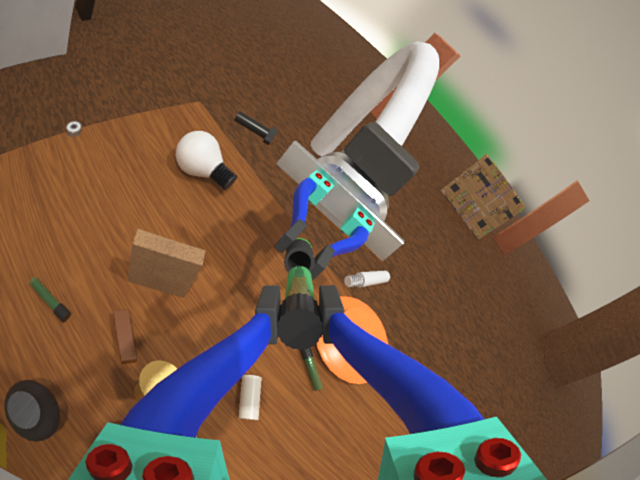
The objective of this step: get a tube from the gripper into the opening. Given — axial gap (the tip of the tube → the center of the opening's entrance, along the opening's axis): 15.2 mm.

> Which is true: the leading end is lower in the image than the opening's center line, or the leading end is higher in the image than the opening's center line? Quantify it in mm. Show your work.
Leading end at (299, 277), opening at (299, 262)
Gap along the axis ≈ 15.2 mm
Pushed straight in, it lands at (299, 268)
Its miss has a component of 5.7 px toward the bottom of the picture
Scale that way ≈ 2.03 px/mm
Offset = 5.7 / 2.03 = 2.8 mm
So: 2.8 mm lower
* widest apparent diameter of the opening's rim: 24 px
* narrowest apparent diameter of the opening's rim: 23 px
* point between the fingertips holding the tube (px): (299, 300)
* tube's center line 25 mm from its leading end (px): (299, 297)
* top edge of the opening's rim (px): (299, 251)
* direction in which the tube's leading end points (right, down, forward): [-0.07, -0.16, 0.99]
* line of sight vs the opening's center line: 14 degrees
